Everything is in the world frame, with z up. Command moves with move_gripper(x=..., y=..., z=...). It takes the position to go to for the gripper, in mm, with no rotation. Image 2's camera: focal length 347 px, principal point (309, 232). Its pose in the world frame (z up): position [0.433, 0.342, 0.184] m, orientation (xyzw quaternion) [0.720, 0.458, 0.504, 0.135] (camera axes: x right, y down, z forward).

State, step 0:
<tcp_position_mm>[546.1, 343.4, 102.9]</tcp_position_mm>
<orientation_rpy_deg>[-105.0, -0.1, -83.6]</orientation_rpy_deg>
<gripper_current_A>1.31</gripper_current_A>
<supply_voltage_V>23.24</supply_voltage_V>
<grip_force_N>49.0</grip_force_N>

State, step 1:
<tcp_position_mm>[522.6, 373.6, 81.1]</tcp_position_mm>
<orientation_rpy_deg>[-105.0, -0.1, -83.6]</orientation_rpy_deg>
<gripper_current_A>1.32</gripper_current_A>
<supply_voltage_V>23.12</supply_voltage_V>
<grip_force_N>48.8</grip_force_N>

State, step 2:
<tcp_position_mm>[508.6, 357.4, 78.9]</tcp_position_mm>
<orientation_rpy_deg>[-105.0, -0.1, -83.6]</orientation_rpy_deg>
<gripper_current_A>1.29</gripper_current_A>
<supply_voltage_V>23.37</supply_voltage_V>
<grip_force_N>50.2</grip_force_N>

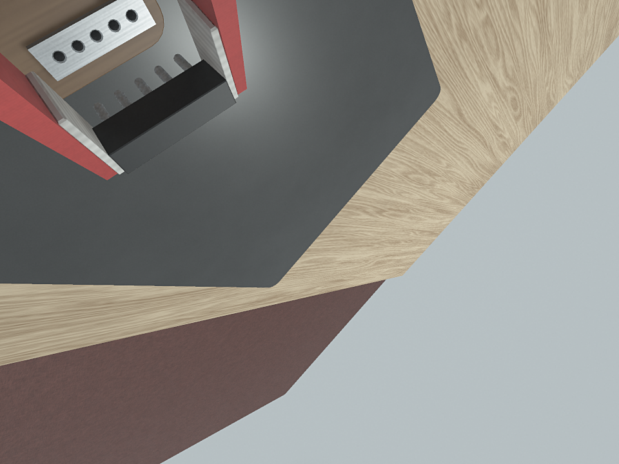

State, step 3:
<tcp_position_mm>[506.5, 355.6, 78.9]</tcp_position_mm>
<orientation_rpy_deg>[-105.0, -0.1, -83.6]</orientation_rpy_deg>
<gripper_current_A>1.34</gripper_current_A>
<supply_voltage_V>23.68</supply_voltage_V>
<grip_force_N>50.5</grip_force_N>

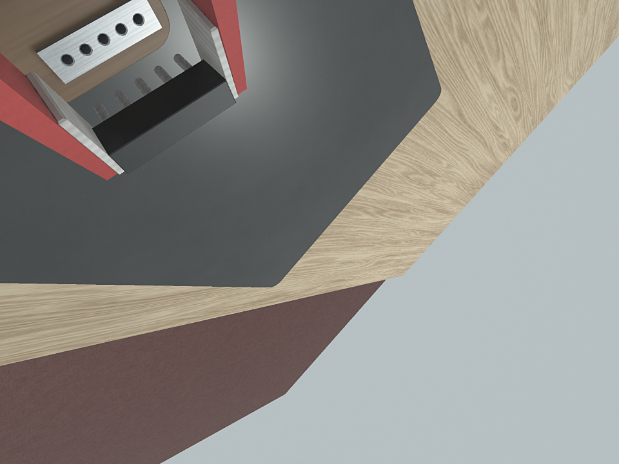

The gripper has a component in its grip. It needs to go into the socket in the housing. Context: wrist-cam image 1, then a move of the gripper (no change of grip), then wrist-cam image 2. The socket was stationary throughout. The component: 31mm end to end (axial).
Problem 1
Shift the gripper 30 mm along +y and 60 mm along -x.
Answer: move_gripper(x=446.5, y=385.6, z=78.9)
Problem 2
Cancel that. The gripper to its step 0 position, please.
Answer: move_gripper(x=546.1, y=343.4, z=102.9)
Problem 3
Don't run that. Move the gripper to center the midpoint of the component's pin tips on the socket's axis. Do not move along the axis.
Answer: move_gripper(x=506.8, y=355.6, z=78.9)
